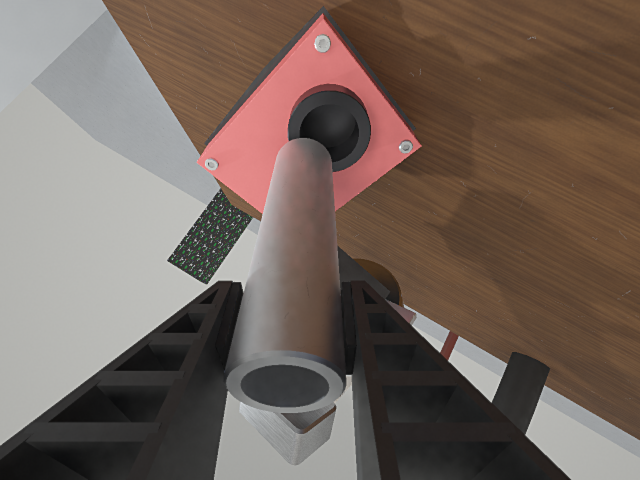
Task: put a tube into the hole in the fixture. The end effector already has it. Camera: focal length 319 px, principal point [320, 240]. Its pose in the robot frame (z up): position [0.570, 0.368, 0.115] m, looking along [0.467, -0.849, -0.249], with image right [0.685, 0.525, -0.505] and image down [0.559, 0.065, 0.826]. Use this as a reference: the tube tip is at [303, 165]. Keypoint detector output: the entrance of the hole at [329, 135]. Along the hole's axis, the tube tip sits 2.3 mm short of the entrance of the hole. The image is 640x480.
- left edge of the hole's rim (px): [299, 134]
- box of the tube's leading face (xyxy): [276, 138, 331, 189]
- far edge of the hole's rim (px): [327, 162]
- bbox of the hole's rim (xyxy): [299, 104, 359, 162]
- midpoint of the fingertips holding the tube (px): [292, 296]
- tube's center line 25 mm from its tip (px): [301, 194]
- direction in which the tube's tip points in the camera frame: [0.00, -0.63, 0.78]
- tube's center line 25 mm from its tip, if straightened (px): [301, 195]
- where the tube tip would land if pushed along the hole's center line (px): [304, 163]
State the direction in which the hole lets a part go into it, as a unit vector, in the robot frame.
[0.00, -0.69, -0.72]
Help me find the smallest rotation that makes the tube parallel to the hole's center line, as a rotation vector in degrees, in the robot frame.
[1, 0, 0]
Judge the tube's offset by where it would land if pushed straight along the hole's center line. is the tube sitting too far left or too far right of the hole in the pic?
too far left
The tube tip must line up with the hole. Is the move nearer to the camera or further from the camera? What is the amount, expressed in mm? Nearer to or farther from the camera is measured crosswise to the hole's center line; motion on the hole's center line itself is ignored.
13 mm nearer
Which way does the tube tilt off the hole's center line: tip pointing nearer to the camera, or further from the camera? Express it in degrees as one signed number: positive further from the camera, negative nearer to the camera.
+0.7
